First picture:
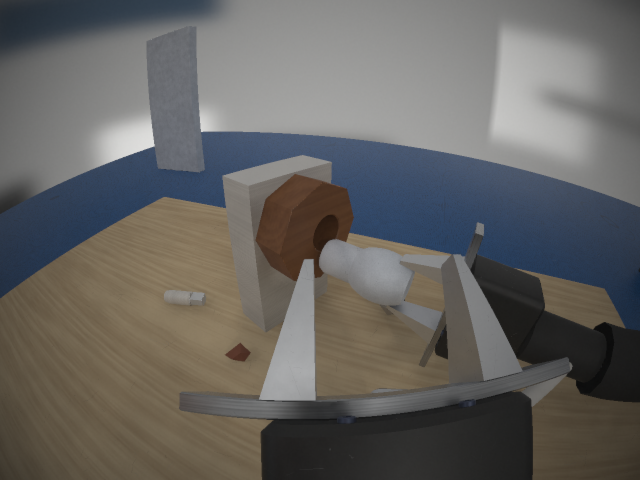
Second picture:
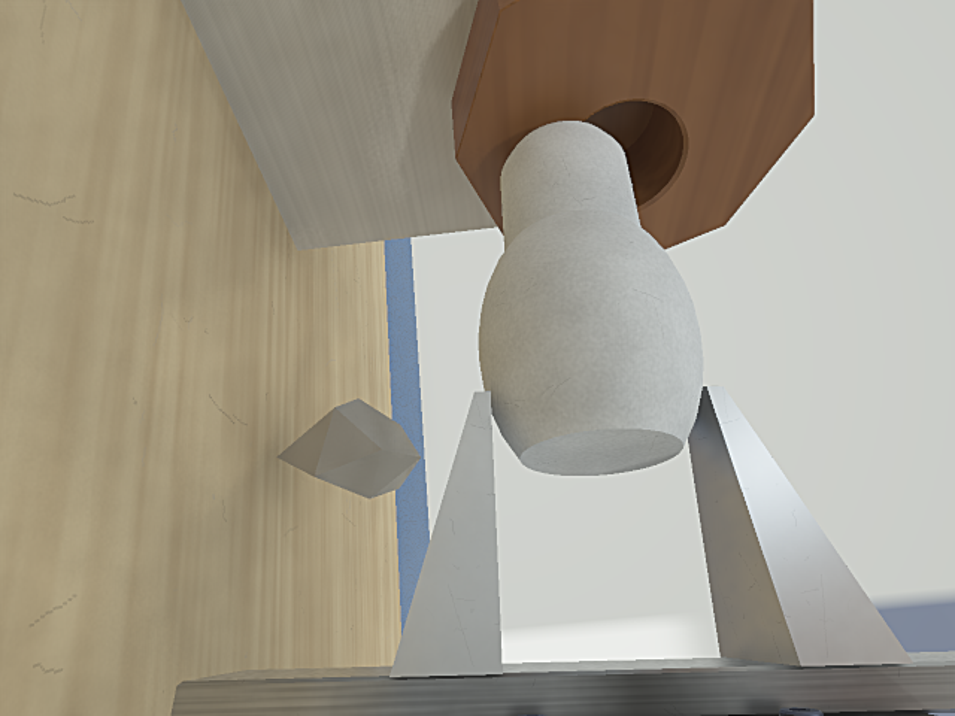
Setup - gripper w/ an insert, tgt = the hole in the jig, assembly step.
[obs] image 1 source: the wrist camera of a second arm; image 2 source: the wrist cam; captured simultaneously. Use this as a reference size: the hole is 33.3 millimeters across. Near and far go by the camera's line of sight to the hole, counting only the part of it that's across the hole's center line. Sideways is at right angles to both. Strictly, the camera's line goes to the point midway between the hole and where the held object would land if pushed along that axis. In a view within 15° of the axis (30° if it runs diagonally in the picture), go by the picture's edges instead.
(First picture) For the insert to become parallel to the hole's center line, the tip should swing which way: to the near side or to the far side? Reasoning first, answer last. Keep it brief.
If it were straight, the insert would be seen about 57° from end-on
It's seen about 67° from end-on
Its tail end leans 67 - 57 = 10° to the far side, so its tip points to the near side
=> far side
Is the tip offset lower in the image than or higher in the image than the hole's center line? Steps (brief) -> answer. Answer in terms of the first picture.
Tip at (327, 254), hole at (327, 233)
Gap along the axis ≈ 5.0 mm
Pushed straight in, it lands at (322, 252)
Its miss has a component of 18.9 px toward the bottom of the picture
Scale that way ≈ 1.14 px/mm
Offset = 18.9 / 1.14 = 16.6 mm
=> lower
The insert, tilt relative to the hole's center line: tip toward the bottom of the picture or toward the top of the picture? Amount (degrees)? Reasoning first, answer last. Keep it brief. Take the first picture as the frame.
Tip at (327, 254)
50 mm back along its center line: (379, 275)
If it were straight, that would be at (374, 278)
The difference has a component of 4.3 px toward the top of the picture
At about 1.24 px/mm, that's 4.3 / 1.24 = 3.5 mm
Its tail end leans asin(3.5 / 50) = 4° that way, so its tip points toward the bottom of the picture
=> down, 4°
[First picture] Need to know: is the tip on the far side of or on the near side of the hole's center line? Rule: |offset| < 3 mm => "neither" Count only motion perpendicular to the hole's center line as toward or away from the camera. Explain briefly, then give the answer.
The first picture: tip at (327, 254), hole at (327, 233)
The second picture: tip at (560, 166), hole at (620, 165)
Let g be the gap along the axis, d the offset away from the first picture's camera, and s the offset downward in the first picture
s ≈ 16.5 mm
In the first picture it looks 7.5 mm out along the axis: 0.82 g + 0.57 d - 0.02 s = 7.5
In the second picture it looks -13.2 mm across the axis (right is positive): -0.9 d - 0.44 s = -13.2
Solving: g = 5.0 mm, d = 6.6 mm
=> far side
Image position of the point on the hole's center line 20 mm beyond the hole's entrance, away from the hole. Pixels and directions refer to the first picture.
(345, 241)
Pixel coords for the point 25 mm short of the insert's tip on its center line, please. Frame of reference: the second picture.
(571, 243)
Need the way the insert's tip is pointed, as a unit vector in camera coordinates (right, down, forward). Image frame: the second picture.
[-0.02, -0.89, 0.46]
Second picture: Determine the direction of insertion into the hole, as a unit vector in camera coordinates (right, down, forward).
[-0.07, -0.78, 0.62]
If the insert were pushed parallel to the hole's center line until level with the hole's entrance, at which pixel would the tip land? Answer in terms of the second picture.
(557, 155)
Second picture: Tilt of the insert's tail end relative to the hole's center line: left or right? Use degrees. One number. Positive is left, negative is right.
7
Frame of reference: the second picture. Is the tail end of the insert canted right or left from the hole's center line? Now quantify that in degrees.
left, 7°
